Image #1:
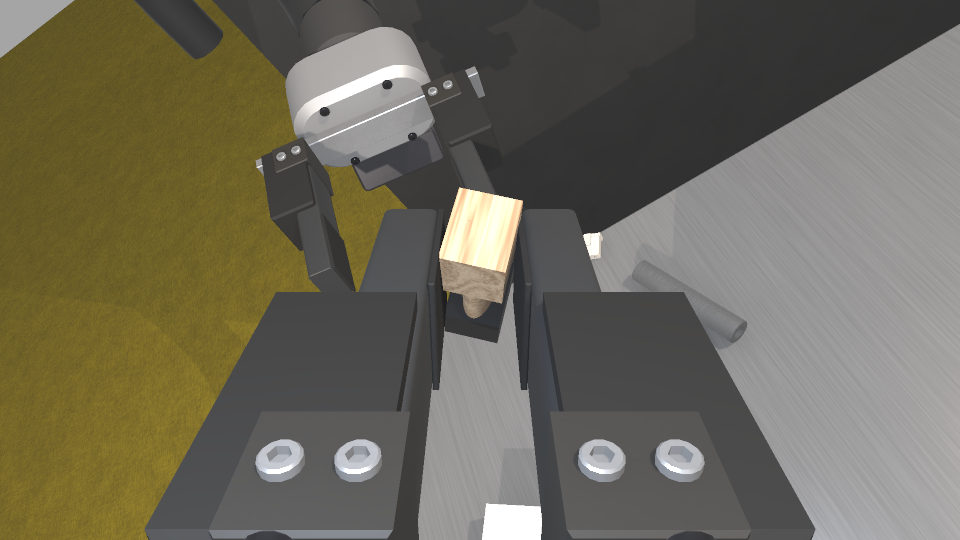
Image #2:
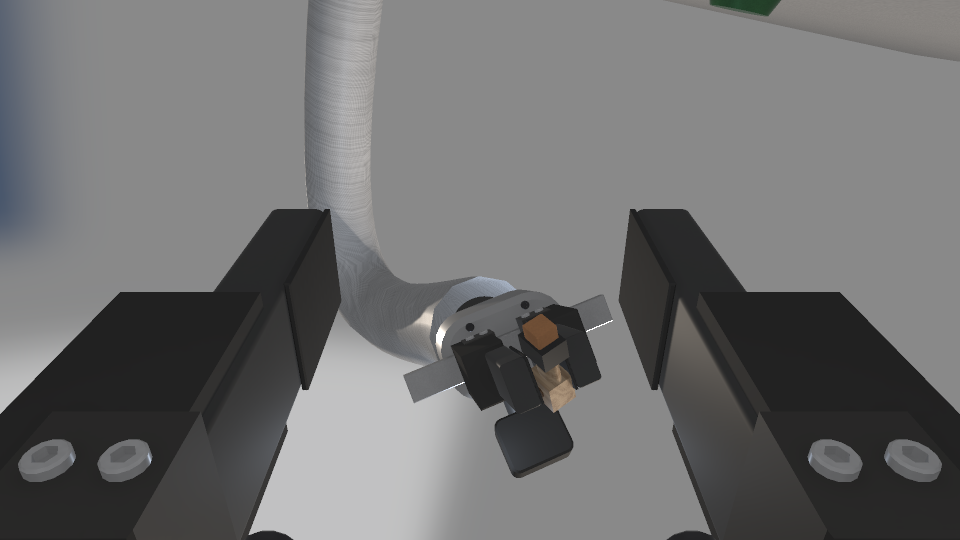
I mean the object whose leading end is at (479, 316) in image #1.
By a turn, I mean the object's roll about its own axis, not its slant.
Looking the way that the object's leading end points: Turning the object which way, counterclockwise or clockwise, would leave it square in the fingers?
Counterclockwise

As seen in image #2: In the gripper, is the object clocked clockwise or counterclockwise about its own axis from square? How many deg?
Counterclockwise, 14°
